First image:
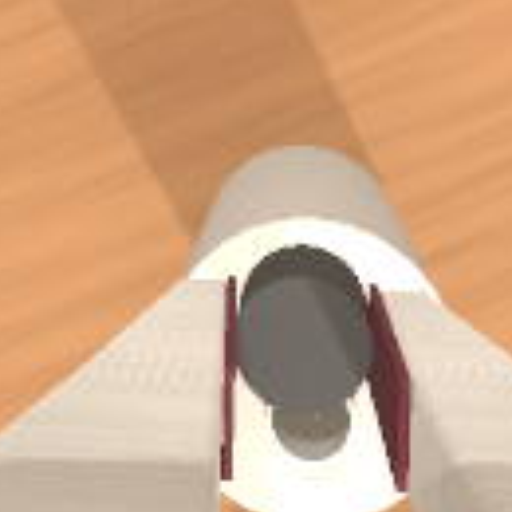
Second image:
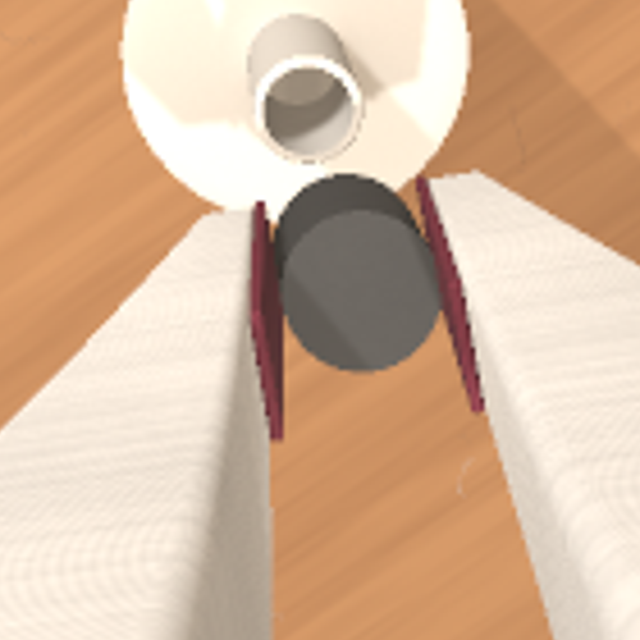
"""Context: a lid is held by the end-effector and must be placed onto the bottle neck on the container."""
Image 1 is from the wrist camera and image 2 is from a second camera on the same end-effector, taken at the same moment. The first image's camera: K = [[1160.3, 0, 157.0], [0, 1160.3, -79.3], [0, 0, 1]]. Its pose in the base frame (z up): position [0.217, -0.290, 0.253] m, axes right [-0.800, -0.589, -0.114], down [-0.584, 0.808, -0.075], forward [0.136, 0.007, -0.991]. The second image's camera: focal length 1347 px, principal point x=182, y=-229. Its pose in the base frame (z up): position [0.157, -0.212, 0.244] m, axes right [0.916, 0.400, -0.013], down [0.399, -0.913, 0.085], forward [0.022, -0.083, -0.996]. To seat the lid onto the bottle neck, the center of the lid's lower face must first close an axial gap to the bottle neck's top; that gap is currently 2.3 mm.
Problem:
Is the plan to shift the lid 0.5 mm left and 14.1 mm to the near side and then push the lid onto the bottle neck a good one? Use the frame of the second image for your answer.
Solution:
Not yet. Tilt the lid's rear end 5.0° to the far side, pivoting on its leading end. Then make that move, and guide it straight on.
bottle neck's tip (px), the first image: x=310, y=421
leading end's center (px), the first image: x=303, y=307
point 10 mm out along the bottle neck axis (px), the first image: x=312, y=452
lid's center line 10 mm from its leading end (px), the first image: x=302, y=337
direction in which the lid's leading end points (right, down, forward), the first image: [0.14, -0.01, 0.99]
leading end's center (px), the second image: x=346, y=246
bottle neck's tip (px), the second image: x=308, y=110
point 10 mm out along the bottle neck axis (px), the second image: x=316, y=145
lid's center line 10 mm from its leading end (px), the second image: x=358, y=282
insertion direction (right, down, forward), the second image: [0.01, -0.08, 1.00]
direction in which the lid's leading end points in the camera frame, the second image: [0.00, 0.01, 1.00]
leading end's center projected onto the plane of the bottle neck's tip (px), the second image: x=343, y=236
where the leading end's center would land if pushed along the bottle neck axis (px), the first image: x=303, y=302

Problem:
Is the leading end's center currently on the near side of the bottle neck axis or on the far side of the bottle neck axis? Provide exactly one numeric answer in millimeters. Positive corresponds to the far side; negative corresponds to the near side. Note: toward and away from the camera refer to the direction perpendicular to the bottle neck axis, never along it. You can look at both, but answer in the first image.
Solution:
-14.1

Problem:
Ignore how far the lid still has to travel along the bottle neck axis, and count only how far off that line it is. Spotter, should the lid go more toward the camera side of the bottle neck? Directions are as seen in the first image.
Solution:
No
